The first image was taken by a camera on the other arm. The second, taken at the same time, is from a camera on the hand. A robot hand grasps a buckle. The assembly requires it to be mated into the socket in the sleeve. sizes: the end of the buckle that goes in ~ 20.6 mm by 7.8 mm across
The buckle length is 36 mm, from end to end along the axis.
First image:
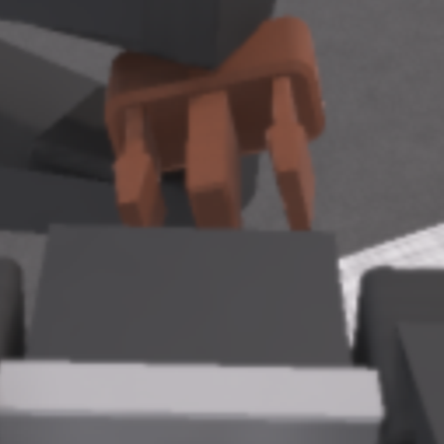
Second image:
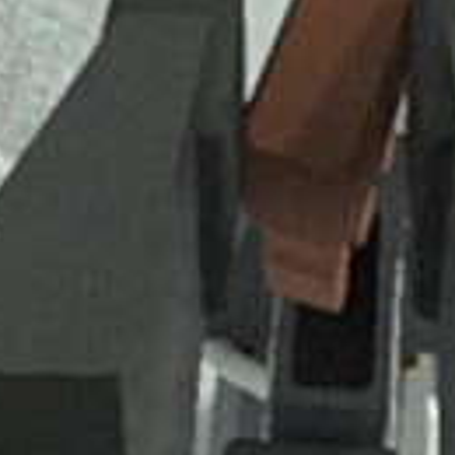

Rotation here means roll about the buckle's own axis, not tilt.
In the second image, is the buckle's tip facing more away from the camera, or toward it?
Away
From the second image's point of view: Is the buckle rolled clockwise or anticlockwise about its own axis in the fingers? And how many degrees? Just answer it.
Clockwise, 17.1°
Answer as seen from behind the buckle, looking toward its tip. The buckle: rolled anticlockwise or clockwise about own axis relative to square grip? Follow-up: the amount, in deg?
Clockwise, 17.1°
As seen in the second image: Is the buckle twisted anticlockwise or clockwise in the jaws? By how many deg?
Clockwise, 17.1°
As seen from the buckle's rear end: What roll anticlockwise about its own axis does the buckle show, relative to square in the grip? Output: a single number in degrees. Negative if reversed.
-17.1
